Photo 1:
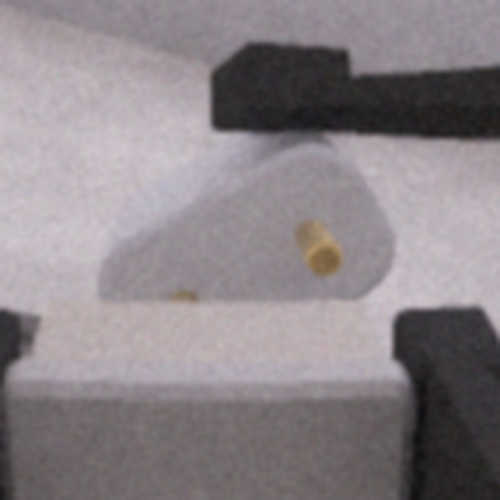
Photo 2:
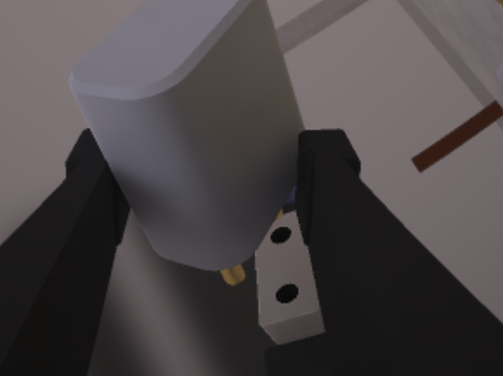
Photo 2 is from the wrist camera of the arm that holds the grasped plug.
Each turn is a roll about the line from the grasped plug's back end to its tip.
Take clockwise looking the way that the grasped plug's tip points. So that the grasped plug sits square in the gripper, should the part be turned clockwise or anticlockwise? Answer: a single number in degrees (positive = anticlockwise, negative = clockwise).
30
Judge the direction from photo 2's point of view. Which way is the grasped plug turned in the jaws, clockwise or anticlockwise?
Clockwise
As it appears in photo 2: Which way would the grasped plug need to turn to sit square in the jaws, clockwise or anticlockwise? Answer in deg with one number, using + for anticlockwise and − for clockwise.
30
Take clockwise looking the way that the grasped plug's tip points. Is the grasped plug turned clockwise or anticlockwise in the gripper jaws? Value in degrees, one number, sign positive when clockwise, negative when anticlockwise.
30
